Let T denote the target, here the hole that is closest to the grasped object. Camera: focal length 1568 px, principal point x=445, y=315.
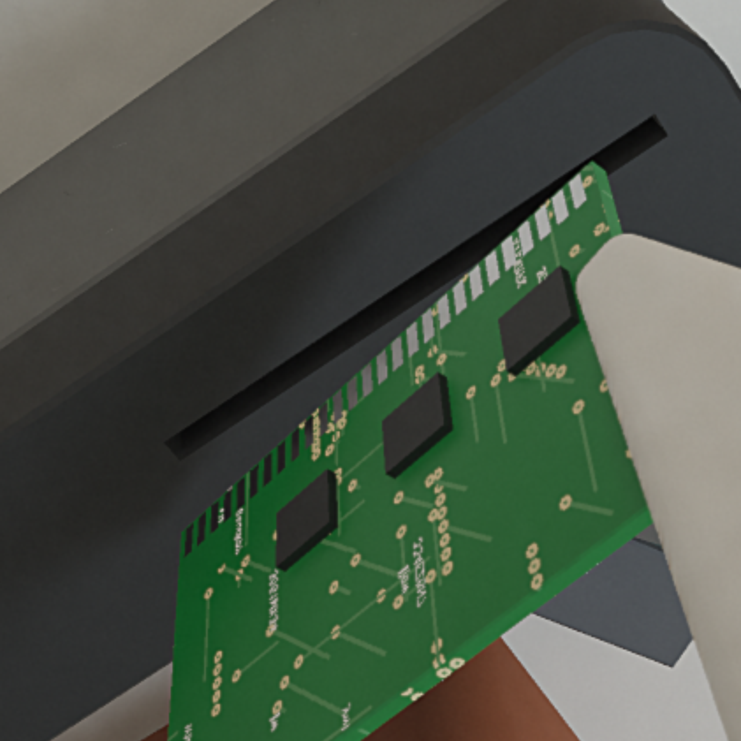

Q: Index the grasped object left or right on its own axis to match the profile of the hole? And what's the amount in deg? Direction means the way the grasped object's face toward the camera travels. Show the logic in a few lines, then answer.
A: Across its leading end, its midline runs from x=368, y=361 to x=382, y=369
Matched to the hole, that would run from x=370, y=360 to x=380, y=371
So it's rolled about 16° left
So: right, 16°
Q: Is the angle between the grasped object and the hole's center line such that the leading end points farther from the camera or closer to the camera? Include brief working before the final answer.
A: Leading end at x=375, y=365
30 mm back along its center line: x=393, y=636
If it were straight, that would be at x=418, y=552
The difference has a component of 84.0 px farther from the camera
At about 11.38 px/mm, that's 84.0 / 11.38 = 7.4 mm
Its back end leans asin(7.4 / 30) = 14° that way, so its leading end points closer to the camera
So: closer
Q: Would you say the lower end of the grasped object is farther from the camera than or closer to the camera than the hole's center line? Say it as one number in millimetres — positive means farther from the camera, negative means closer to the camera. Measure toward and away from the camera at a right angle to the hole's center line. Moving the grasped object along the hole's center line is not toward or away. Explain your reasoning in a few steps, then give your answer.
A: Leading end at x=375, y=365, hole at x=411, y=292
Gap along the axis ≈ 11.5 mm
Pushed straight in, it lands at x=362, y=312
Its miss has a component of 6.9 px farther from the camera
Scale that way ≈ 9.54 px/mm
Offset = 6.9 / 9.54 = 0.7 mm
So: 0.7
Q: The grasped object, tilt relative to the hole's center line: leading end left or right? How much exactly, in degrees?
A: right, 7°
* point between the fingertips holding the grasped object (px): x=440, y=575
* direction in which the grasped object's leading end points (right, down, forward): [-0.08, -0.64, 0.76]
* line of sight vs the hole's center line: 25°
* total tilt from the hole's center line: 16°
